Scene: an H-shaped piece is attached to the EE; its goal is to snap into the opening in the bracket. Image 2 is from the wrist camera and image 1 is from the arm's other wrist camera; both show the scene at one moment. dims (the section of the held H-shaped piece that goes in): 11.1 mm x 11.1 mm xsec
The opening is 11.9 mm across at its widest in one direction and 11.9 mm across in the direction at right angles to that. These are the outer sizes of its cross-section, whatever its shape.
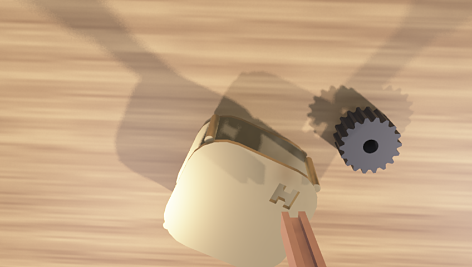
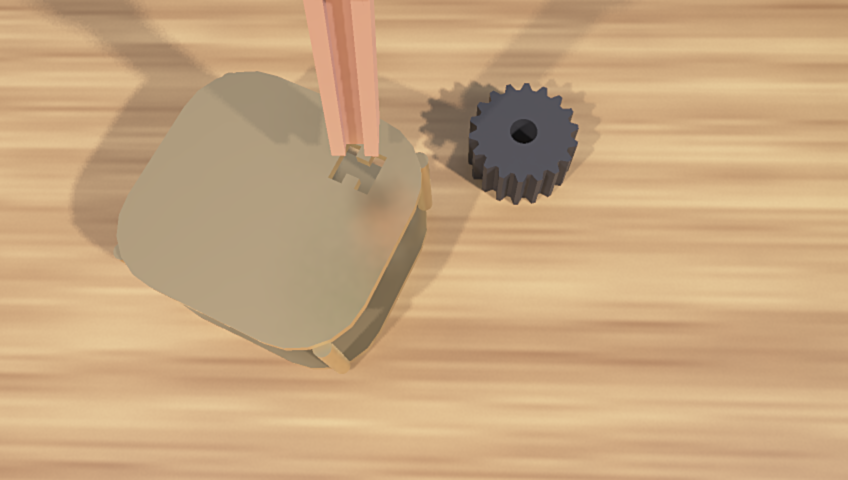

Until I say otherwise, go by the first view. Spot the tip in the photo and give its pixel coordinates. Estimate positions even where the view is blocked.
x=292, y=221

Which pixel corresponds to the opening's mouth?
x=284, y=196

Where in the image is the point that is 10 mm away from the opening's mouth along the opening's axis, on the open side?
x=285, y=207

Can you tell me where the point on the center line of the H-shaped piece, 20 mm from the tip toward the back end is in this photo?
x=300, y=247

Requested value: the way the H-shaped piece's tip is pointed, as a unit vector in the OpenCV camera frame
[-0.04, -0.32, 0.95]

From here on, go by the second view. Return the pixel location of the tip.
x=355, y=135

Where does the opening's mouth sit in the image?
x=357, y=167

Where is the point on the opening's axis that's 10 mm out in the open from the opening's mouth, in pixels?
x=352, y=151

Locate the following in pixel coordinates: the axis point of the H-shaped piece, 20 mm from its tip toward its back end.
x=350, y=89

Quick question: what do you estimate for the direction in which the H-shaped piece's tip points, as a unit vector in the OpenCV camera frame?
[-0.04, 0.36, 0.93]

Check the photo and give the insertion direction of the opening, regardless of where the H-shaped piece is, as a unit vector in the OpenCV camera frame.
[0.04, 0.31, 0.95]

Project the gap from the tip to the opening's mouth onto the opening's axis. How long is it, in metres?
0.0212 m

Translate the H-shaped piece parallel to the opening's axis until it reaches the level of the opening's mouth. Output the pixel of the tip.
x=366, y=170

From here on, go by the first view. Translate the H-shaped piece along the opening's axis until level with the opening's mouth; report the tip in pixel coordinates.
x=289, y=198

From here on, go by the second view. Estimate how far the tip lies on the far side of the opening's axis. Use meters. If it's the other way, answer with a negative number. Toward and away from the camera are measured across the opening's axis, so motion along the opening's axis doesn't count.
-0.0016

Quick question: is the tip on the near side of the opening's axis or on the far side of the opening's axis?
near side

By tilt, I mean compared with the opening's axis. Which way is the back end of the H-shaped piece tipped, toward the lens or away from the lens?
Away from the lens

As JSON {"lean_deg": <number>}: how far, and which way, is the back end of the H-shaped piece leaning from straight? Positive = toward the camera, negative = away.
{"lean_deg": -1.6}

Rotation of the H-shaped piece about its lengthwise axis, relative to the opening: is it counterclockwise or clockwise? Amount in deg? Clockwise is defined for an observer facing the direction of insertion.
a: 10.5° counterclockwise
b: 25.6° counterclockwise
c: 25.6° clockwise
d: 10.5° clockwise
b

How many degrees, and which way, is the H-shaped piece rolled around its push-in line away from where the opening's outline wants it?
25.6° counterclockwise.

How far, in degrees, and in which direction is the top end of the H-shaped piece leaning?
5.3° to the right
